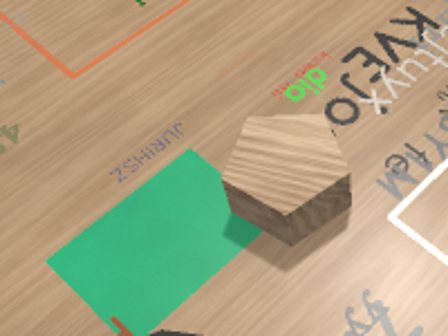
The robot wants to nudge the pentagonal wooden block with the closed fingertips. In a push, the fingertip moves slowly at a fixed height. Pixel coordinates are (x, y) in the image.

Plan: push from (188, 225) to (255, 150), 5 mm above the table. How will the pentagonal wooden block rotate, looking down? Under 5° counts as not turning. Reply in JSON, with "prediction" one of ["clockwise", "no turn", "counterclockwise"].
{"prediction": "clockwise"}
